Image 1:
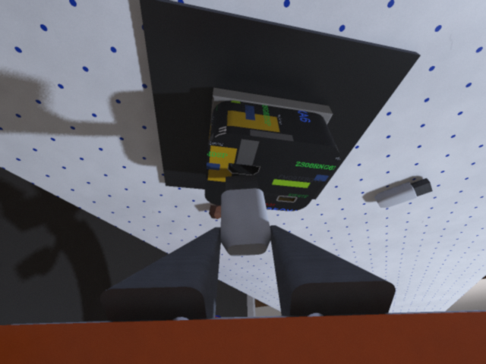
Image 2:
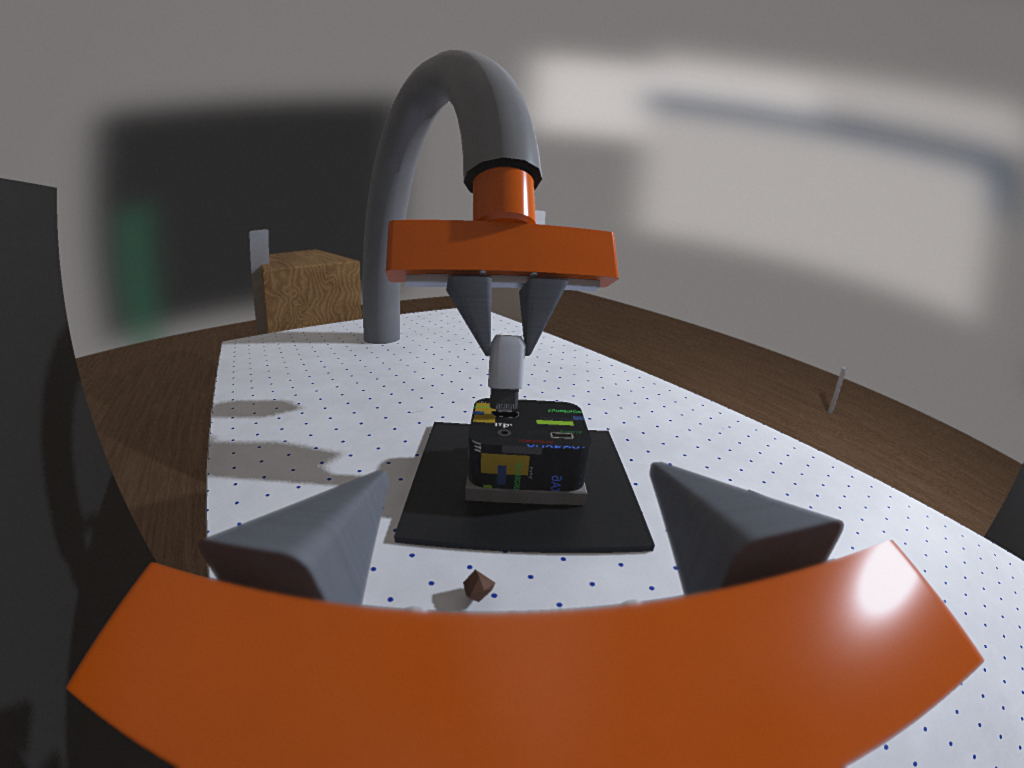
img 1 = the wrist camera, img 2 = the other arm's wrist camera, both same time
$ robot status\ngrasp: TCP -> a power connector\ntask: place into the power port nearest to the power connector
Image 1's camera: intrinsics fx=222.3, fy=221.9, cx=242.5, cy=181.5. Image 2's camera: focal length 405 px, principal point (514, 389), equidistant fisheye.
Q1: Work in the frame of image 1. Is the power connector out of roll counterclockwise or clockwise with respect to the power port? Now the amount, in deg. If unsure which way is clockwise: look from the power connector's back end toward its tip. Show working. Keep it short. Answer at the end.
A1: Across its tip, its midline runs from (225, 181) to (256, 179)
Matched to the power port, that would run from (225, 179) to (255, 181)
So it's rolled about 11° counterclockwise
Answer: Counterclockwise, 11 deg
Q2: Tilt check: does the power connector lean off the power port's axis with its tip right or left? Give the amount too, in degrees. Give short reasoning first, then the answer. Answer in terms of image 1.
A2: Tip at (241, 180)
30 mm back along its center line: (244, 217)
If it were straight, that would be at (241, 224)
The difference has a component of 2.5 px right
At about 1.95 px/mm, that's 2.5 / 1.95 = 1.3 mm
Its back end leans asin(1.3 / 30) = 2° that way, so its tip points left
Answer: Left, 2 deg
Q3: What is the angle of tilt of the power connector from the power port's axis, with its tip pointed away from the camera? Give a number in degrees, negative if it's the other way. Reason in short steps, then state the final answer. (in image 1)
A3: If it were straight, the power connector would be seen about 49° from end-on
It's seen about 38° from end-on
Its back end leans 49 - 38 = 11° toward the camera, so its tip points away from the camera
Answer: 11
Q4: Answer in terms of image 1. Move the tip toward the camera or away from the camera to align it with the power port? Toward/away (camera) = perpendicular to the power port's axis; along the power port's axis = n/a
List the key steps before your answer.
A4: Image 1: tip at (241, 180), power port at (243, 169)
Image 2: tip at (503, 408), power port at (505, 414)
Let g be the gap along the axis, d the offset away from image 1's camera, and s the offset to the right in image 1
s ≈ -1.6 mm
In image 1 it looks 6.6 mm out along the axis: 0.73 g + 0.69 d + 0.01 s = 6.6
In image 2 it looks 4.0 mm out along the axis: 0.89 g - 0.44 d + 0.09 s = 4.0
Solving: g = 6.2 mm, d = 3.1 mm
Answer: Toward
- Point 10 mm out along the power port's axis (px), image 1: (243, 181)
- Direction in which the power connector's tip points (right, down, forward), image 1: [-0.06, -0.63, 0.78]
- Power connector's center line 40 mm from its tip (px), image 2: (507, 349)
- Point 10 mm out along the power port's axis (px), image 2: (505, 401)
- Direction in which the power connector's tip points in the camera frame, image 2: [-0.07, 0.98, 0.21]
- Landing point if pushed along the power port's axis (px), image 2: (503, 416)
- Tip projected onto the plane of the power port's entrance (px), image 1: (240, 172)
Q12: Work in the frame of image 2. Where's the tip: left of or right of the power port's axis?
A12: Left
